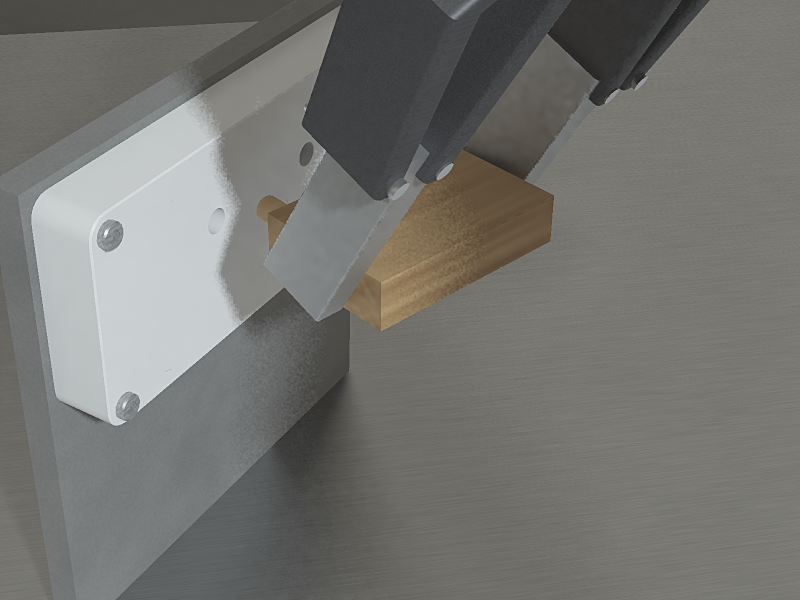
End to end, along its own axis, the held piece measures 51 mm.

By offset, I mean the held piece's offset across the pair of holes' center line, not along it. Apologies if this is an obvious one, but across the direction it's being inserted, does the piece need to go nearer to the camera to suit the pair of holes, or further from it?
nearer
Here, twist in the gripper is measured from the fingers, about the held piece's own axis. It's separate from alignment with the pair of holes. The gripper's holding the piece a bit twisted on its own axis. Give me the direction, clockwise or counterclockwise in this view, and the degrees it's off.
Counterclockwise, 8.6°
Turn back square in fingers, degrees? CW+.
+8.6°
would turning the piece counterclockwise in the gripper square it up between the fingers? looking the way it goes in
no
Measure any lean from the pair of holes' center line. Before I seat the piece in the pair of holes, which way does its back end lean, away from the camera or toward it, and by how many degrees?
Toward the camera, by 14.5 degrees.
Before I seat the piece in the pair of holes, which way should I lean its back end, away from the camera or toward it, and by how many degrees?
Away from the camera, by 14.5 degrees.
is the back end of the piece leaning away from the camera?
no
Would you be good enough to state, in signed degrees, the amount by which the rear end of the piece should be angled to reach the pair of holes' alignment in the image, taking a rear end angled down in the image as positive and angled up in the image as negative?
-8.0°
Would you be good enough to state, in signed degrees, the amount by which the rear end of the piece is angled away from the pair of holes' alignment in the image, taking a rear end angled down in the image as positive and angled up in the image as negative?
+8.0°
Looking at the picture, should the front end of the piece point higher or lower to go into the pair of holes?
lower
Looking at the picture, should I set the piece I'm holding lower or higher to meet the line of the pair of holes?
lower
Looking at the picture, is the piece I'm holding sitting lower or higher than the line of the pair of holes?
higher
